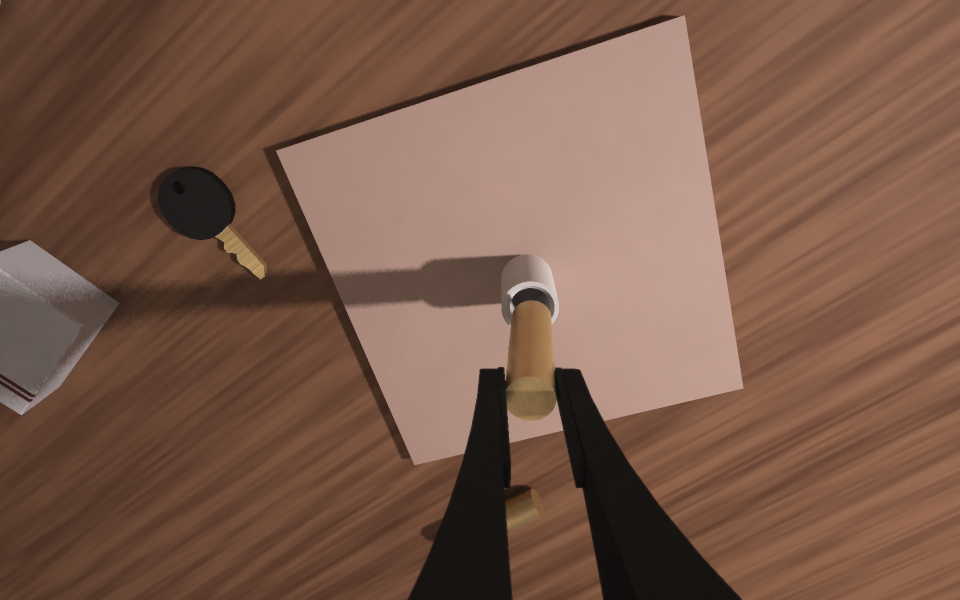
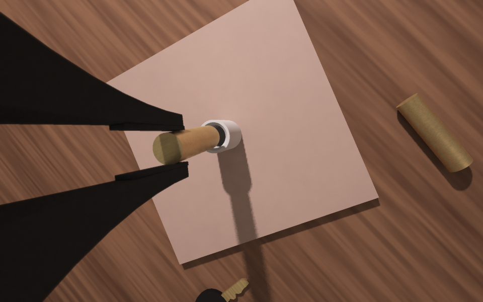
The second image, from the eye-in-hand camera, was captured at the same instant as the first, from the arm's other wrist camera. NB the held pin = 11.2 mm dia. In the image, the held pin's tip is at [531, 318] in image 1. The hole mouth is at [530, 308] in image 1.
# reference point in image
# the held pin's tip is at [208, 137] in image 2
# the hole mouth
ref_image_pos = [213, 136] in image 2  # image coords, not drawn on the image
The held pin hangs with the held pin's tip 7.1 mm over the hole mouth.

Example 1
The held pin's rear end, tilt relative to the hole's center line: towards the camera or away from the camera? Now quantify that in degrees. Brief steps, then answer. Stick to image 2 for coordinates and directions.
Tip at [208, 137]
30 mm back along its center line: [180, 145]
If it were straight, that would be at [179, 140]
The difference has a component of 0.2 px towards the camera
At about 2.46 px/mm, that's 0.2 / 2.46 = 0.1 mm
Its rear end leans asin(0.1 / 30) = 0° that way
Final answer: 0°
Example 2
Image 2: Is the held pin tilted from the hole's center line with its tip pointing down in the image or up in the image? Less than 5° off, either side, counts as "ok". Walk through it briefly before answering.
Tip at [208, 137]
30 mm back along its center line: [180, 145]
If it were straight, that would be at [179, 140]
The difference has a component of 4.5 px down in the image
At about 2.69 px/mm, that's 4.5 / 2.69 = 1.7 mm
Its rear end leans asin(1.7 / 30) = 3° that way, so its tip points up in the image
Final answer: ok
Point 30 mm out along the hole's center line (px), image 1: [536, 359]
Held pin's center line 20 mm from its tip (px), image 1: [530, 353]
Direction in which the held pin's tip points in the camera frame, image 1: [0.09, -0.39, 0.92]
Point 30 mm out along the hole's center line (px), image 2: [188, 139]
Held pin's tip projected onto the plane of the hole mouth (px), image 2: [213, 136]
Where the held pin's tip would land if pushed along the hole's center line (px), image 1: [530, 308]
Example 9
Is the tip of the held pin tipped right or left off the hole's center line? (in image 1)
Right
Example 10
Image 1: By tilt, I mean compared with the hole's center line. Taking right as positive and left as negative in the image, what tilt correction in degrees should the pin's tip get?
-3°
